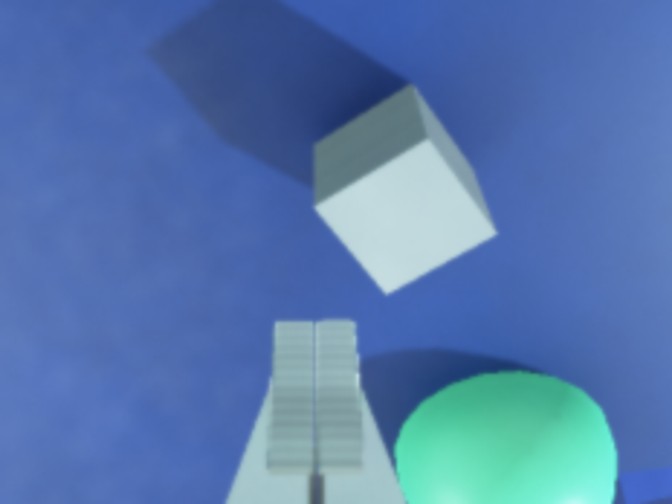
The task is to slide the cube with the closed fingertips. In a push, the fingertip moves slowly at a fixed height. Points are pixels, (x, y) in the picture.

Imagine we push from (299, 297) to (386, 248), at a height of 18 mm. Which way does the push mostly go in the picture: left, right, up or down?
right

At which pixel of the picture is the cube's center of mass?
(399, 186)

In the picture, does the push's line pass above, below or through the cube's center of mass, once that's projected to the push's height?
Below it

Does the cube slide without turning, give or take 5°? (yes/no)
no
